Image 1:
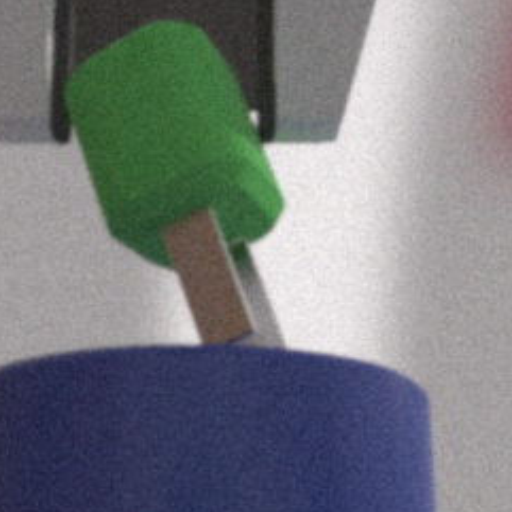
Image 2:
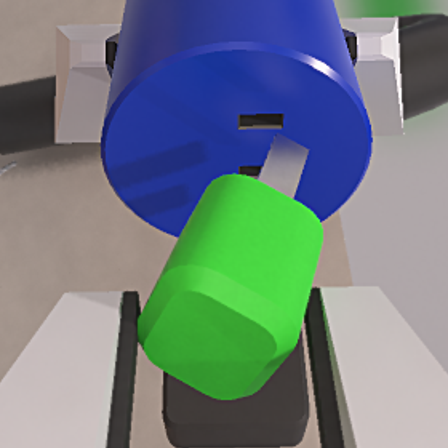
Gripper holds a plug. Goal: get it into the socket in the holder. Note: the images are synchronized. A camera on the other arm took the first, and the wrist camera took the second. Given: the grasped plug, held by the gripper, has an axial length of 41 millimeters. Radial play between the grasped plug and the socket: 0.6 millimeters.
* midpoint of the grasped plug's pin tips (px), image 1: (250, 355)
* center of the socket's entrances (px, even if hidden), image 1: (230, 407)
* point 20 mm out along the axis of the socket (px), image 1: (228, 245)
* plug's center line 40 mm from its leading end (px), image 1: (150, 81)
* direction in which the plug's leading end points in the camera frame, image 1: [0.31, 0.91, -0.29]
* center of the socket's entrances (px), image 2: (260, 147)
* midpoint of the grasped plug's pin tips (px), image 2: (276, 166)
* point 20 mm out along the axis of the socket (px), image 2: (267, 227)
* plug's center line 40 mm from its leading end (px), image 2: (208, 344)
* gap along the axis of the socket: 7 mm
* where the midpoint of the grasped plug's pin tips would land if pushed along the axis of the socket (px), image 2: (273, 142)
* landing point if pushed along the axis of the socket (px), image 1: (251, 409)

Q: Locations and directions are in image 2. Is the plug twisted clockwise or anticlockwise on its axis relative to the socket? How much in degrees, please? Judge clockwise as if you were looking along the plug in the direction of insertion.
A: clockwise, 23°

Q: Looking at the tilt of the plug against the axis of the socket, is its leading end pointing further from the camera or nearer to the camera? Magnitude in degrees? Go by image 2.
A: further, 7°

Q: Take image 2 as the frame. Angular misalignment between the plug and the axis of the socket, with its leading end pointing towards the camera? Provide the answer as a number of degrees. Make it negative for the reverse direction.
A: -7

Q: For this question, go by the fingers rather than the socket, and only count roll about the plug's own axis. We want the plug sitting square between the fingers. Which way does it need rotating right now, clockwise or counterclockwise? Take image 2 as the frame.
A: It needs rotating counterclockwise, by 24°.

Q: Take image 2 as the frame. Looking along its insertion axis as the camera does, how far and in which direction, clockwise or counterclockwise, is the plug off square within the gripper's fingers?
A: It's 24° clockwise off square in the fingers.

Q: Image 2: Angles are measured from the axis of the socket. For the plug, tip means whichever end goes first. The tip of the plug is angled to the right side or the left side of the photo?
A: It is angled to the right side.

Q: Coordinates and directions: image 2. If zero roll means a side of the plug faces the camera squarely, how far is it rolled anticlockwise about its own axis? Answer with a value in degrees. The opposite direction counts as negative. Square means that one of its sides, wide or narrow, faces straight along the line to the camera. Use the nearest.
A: -9
